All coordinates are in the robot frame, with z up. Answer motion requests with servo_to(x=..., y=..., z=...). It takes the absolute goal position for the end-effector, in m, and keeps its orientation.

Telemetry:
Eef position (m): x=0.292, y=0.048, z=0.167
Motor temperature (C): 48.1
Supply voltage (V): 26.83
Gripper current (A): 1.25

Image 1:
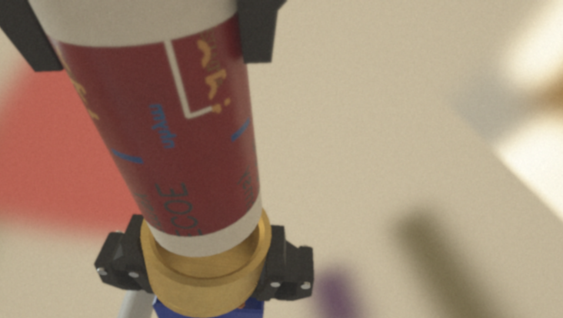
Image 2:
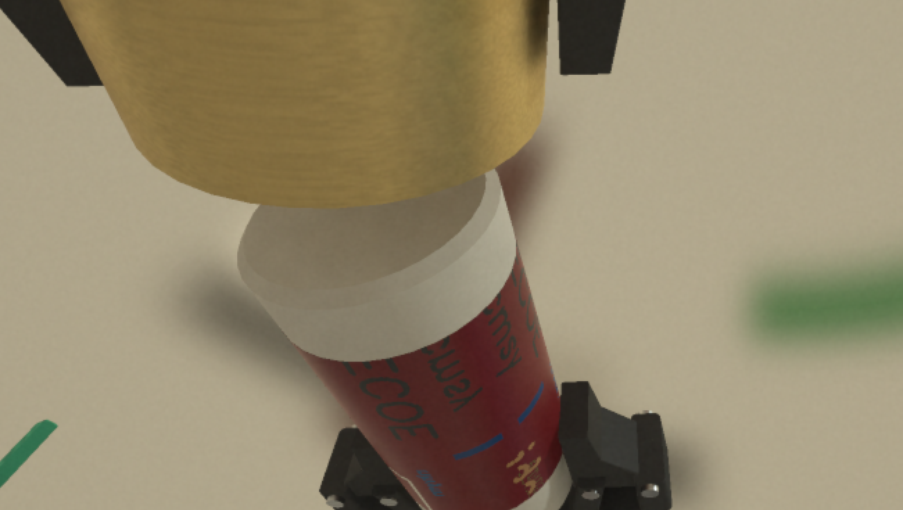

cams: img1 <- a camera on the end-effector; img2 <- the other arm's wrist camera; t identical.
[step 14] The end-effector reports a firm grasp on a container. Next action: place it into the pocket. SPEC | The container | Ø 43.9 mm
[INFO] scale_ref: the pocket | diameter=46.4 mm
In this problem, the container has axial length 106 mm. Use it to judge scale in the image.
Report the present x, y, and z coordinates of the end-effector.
x=0.292, y=0.048, z=0.167

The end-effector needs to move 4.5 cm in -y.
servo_to(x=0.292, y=0.003, z=0.167)
